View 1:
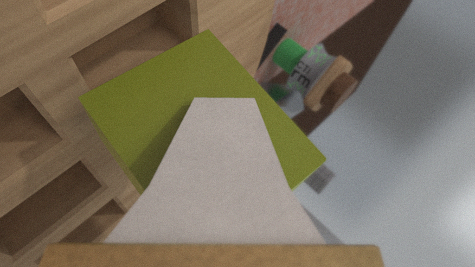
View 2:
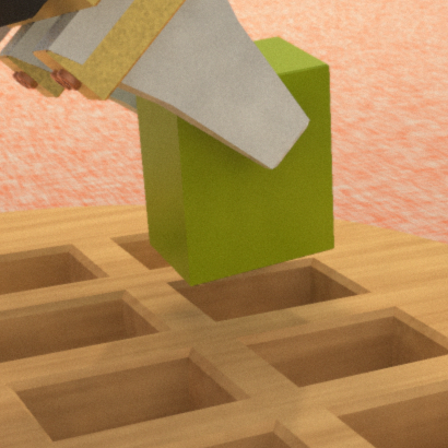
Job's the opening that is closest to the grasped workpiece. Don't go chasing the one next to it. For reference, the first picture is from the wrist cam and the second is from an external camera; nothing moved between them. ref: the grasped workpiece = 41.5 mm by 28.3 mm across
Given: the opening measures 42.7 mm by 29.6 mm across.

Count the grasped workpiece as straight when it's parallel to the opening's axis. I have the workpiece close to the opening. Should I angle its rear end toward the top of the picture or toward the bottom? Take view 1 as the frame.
Top
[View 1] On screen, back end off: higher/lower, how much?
Lower, 7.4°
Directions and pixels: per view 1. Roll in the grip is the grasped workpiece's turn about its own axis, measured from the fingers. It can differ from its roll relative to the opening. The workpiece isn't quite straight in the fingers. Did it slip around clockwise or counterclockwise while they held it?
It slipped around counterclockwise, 4.8 degrees.
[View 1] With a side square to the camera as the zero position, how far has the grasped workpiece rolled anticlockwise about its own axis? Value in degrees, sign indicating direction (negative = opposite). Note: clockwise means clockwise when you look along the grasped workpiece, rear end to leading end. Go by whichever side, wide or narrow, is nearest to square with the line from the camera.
-15.5
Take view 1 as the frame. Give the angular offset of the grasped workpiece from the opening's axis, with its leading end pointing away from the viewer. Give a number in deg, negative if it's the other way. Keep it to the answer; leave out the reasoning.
-3.8
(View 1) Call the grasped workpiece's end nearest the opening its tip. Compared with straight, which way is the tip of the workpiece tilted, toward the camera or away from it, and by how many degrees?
Toward the camera, 3.8°
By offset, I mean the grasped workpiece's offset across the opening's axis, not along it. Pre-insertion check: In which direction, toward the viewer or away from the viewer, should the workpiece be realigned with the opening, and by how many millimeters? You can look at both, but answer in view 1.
Away from the viewer, 3.8 mm
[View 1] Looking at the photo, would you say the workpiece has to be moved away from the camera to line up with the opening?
Yes
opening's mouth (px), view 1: (146,55)
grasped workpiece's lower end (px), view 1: (152,87)
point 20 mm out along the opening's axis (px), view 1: (186,91)
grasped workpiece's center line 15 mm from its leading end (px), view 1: (180,122)
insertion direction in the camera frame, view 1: [-0.71, -0.64, 0.30]
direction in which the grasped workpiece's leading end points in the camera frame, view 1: [-0.63, -0.74, 0.24]
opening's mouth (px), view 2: (267,287)
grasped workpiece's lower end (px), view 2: (241,247)
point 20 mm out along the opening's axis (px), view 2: (267,217)
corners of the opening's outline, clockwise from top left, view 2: (174,283), (310,259), (363,291), (219,318)
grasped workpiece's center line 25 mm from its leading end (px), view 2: (235,161)
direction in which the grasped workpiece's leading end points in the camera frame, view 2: [0.04, 0.90, 0.43]
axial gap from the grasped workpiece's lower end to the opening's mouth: 12.3 mm
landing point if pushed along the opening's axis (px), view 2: (241,290)
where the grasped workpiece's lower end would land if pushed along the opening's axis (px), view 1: (128,64)
